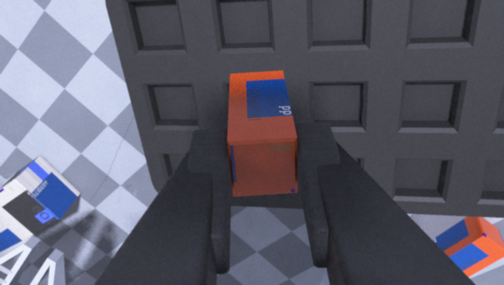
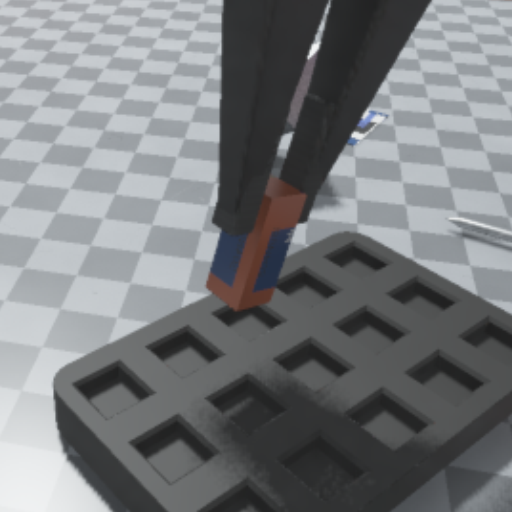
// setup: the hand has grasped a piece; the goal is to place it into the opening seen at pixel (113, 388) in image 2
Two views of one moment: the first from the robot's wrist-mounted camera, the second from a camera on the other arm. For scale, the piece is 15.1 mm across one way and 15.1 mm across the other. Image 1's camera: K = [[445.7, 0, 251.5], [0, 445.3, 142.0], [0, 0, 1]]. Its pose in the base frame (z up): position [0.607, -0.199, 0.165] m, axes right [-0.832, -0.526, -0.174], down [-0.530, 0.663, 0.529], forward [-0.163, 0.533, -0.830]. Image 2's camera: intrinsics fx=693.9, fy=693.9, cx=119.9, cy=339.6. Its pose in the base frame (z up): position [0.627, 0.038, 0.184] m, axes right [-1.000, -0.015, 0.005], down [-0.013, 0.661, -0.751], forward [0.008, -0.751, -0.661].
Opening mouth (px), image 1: (155, 27)
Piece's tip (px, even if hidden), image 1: (257, 95)
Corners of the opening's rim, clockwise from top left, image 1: (125, 3), (174, 0), (183, 51), (137, 52)
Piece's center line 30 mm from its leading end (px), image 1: (262, 150)
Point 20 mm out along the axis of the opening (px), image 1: (132, 47)
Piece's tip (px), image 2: (237, 296)
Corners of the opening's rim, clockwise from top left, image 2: (76, 384), (118, 363), (150, 392), (107, 416)
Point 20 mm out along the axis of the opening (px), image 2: (113, 343)
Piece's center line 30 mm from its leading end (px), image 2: (263, 210)
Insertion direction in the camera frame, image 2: [0.00, 0.75, 0.66]
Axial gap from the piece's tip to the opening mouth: 28 mm
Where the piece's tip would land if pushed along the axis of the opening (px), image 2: (227, 360)
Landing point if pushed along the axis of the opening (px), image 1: (271, 59)
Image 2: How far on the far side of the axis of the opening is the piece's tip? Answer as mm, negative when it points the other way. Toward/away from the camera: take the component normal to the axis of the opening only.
18
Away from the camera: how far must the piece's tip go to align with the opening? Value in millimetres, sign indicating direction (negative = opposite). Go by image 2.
-18
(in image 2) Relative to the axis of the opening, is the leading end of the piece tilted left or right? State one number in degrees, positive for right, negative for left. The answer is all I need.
-8.7
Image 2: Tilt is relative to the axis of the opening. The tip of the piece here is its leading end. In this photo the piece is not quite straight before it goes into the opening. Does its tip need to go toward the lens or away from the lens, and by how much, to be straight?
Away from the lens, 7.5°
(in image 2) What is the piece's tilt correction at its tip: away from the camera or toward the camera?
The tip needs 7.5° away from the camera.
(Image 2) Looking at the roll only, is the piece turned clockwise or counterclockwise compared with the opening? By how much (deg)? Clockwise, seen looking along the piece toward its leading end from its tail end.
Clockwise, 1.9°
